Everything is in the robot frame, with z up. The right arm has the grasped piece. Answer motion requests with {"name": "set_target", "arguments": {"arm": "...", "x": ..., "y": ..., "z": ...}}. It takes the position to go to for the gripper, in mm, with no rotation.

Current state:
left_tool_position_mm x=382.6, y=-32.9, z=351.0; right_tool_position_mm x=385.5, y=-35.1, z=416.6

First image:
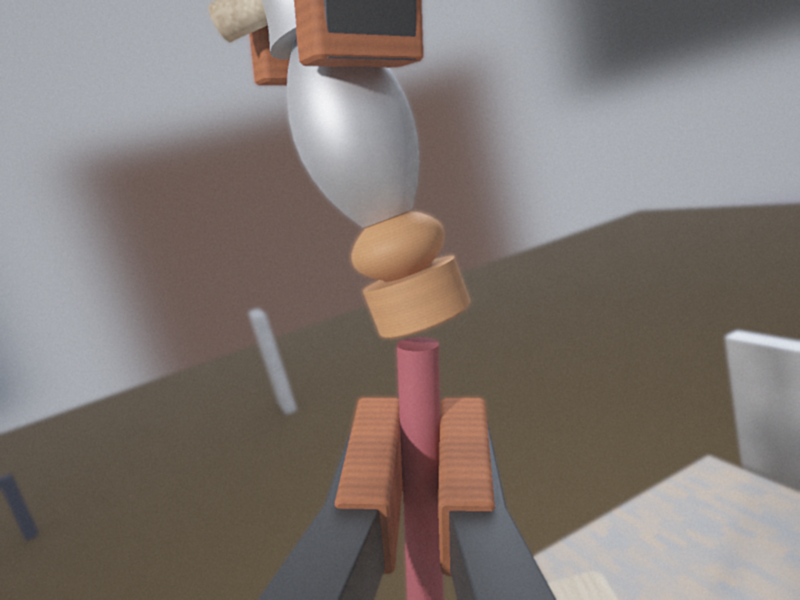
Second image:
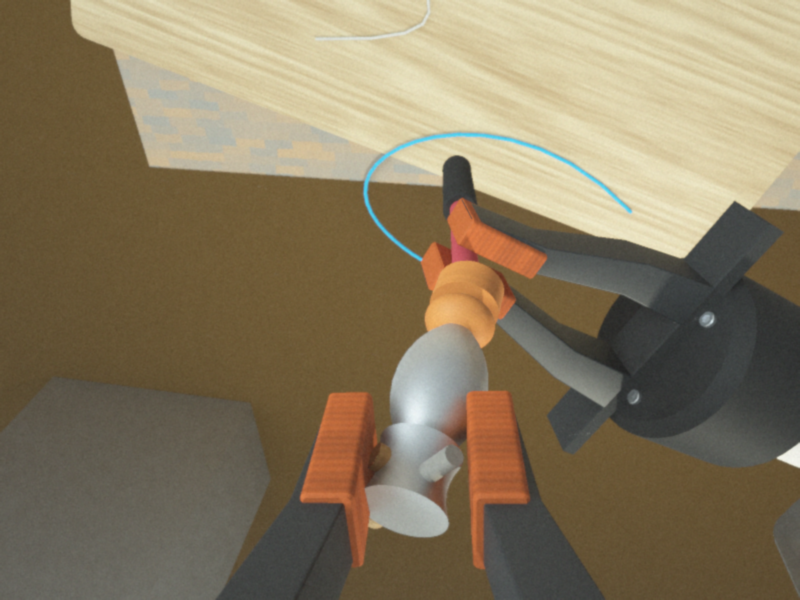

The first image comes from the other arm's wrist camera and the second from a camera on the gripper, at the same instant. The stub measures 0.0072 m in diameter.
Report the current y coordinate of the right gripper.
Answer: -35.1

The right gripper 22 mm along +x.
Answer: {"name": "set_target", "arguments": {"arm": "right", "x": 407.5, "y": -35.1, "z": 416.6}}
